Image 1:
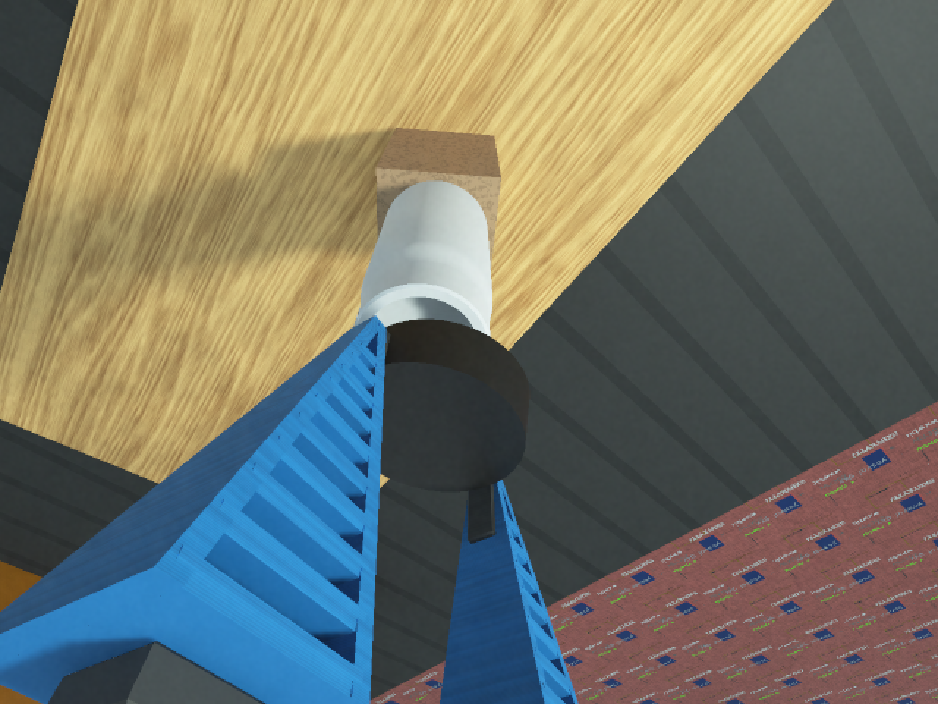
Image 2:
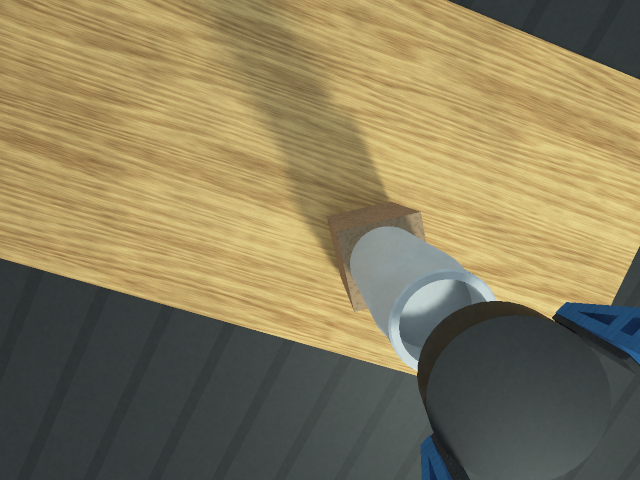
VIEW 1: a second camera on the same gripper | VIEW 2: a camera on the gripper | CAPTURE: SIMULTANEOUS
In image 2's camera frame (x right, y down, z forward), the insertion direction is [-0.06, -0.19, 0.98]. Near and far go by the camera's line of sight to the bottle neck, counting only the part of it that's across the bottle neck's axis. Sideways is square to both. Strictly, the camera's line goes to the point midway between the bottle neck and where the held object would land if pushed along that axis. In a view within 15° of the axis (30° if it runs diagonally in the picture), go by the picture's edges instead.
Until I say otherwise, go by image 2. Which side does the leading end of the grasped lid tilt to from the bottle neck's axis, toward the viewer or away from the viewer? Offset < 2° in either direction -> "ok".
Away
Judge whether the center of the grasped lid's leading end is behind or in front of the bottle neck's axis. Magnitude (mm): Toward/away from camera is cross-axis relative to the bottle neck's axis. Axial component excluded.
9.1 mm behind
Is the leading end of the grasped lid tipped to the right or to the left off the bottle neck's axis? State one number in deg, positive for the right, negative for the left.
2.4
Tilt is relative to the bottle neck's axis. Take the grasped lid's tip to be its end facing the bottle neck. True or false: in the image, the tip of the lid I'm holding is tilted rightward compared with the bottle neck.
True
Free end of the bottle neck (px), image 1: [421, 346]
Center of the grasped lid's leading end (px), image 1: [440, 389]
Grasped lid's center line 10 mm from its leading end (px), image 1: [433, 414]
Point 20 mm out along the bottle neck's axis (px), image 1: [416, 382]
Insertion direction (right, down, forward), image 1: [0.00, -0.56, 0.83]
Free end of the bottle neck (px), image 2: [445, 324]
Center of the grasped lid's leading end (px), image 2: [494, 375]
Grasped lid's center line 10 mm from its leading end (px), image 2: [506, 389]
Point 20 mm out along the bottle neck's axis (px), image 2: [466, 346]
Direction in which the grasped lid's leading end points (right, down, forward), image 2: [0.10, -0.08, 0.99]
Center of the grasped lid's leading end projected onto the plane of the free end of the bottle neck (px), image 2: [459, 338]
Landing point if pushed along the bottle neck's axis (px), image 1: [444, 336]
